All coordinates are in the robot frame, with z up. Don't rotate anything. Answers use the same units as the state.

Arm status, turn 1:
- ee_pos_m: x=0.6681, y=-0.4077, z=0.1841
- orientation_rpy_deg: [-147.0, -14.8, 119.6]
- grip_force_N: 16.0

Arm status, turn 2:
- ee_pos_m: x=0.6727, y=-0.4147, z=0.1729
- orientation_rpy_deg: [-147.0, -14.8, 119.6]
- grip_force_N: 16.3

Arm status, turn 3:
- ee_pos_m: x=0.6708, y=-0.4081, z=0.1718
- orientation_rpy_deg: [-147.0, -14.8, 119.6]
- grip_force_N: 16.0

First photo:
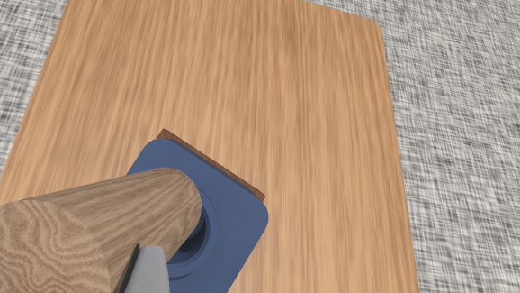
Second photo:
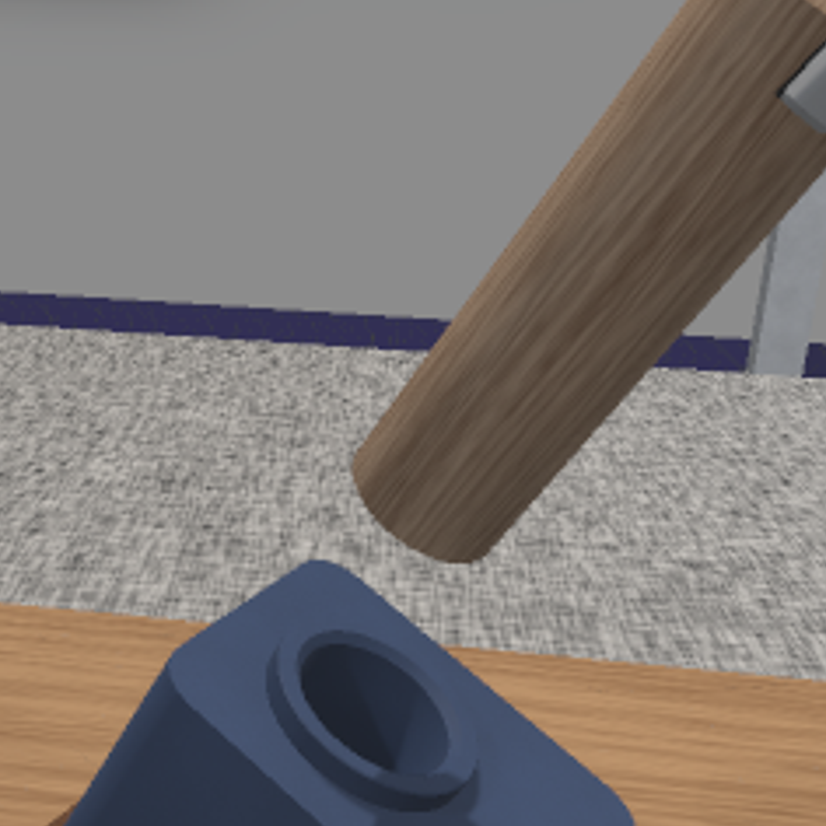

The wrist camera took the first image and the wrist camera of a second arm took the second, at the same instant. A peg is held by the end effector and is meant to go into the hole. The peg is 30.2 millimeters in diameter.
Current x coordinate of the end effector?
0.6708
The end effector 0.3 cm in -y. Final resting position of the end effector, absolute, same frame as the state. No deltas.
x=0.6708, y=-0.4111, z=0.1718
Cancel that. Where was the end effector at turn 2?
x=0.6727, y=-0.4147, z=0.1729
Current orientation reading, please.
[-147.0, -14.8, 119.6]
